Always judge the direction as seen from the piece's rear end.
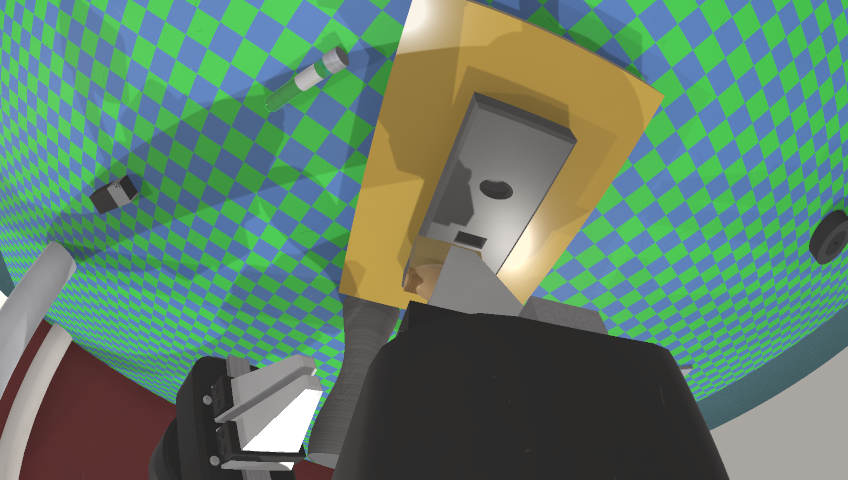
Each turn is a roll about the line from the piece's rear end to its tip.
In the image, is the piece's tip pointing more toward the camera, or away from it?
Away
